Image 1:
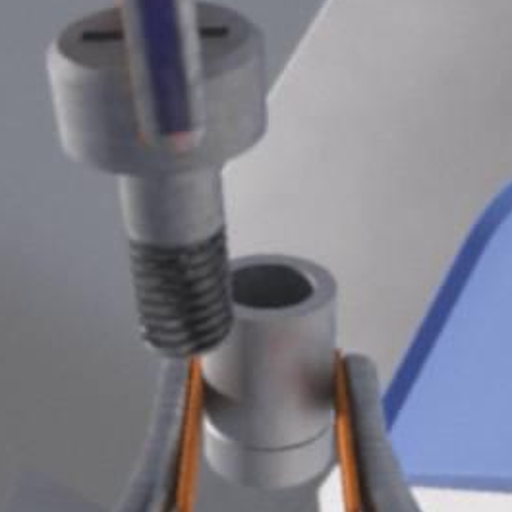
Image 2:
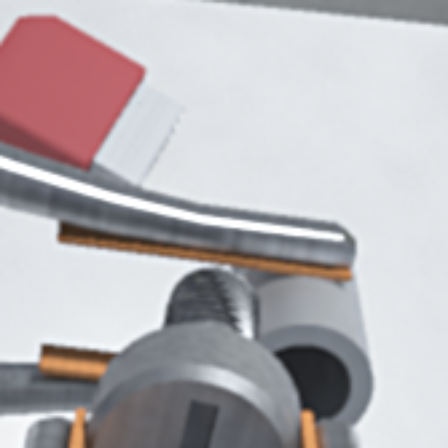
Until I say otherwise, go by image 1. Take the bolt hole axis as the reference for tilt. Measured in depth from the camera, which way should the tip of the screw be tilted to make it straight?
Toward the camera
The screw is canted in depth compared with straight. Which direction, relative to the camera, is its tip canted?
Away from the camera
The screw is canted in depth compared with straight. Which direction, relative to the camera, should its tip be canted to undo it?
Toward the camera
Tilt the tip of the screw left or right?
Left
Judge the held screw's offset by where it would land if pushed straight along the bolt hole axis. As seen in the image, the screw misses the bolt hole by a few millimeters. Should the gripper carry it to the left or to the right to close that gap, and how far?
To the right, 8.9 mm
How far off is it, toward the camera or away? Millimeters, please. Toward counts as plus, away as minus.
+11.0 mm
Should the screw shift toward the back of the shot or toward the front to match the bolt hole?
Toward the back
